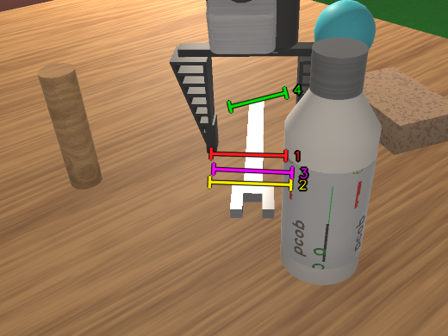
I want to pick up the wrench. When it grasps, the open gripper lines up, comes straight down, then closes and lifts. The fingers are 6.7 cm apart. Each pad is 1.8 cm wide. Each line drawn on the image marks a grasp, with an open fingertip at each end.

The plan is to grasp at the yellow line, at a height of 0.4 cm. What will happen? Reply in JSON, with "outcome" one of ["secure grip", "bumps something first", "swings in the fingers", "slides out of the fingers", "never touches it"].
{"outcome": "secure grip"}
